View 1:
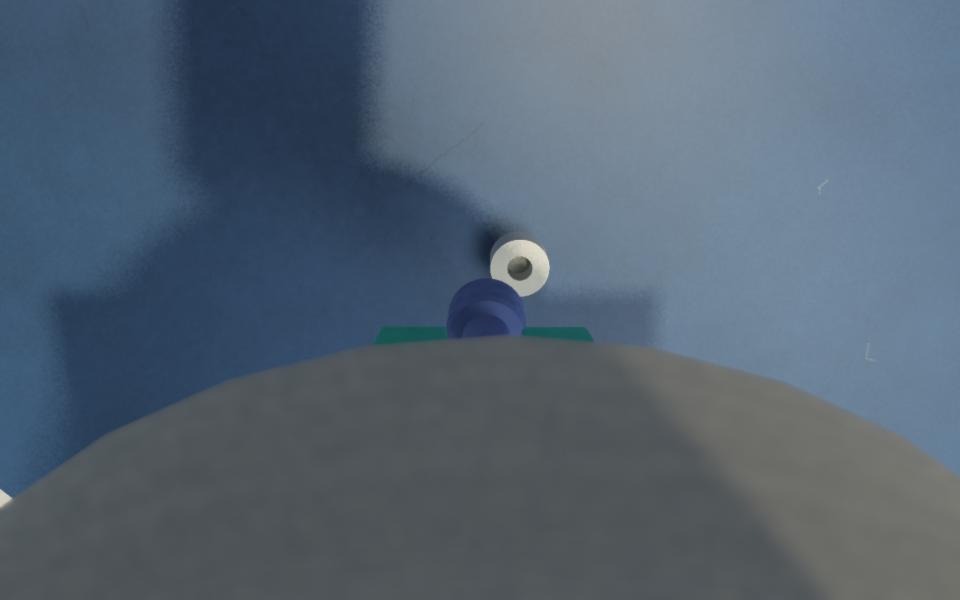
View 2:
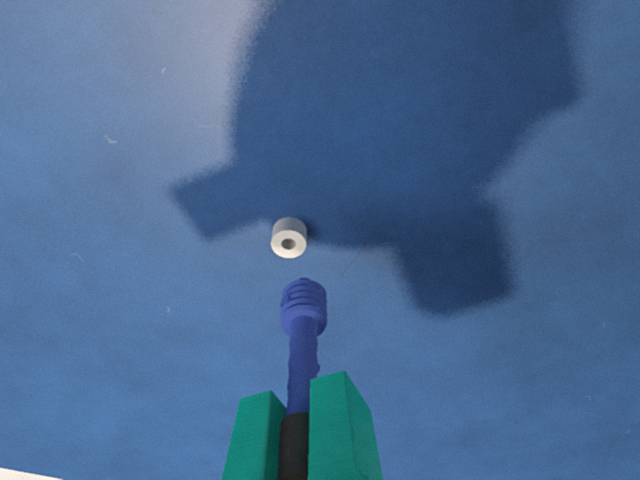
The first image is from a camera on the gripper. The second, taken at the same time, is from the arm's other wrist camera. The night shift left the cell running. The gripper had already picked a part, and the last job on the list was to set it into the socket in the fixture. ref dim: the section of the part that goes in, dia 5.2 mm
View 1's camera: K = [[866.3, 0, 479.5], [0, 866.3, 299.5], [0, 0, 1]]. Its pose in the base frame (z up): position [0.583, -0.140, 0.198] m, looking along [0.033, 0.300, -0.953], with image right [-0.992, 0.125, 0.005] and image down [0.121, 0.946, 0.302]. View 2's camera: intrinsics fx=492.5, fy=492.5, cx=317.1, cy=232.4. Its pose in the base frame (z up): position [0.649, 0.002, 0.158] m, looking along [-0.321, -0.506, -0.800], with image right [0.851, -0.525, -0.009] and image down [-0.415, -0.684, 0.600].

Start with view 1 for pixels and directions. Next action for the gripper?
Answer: Move the part 8 mm right. Then slide it straight in.
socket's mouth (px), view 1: [519, 268]
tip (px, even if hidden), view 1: [486, 305]
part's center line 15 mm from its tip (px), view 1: [486, 330]
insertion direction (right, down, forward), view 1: [-0.01, -0.30, 0.95]
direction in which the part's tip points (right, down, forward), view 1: [0.01, -0.29, 0.96]
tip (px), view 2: [304, 283]
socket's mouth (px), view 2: [288, 244]
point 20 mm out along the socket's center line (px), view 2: [285, 280]
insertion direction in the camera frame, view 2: [0.01, -0.60, 0.80]
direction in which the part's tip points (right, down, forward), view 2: [-0.01, -0.60, 0.80]
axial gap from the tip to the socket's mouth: 25 mm
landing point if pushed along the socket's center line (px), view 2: [306, 236]
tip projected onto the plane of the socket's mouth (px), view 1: [485, 270]
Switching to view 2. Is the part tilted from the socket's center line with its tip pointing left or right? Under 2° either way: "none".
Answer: none
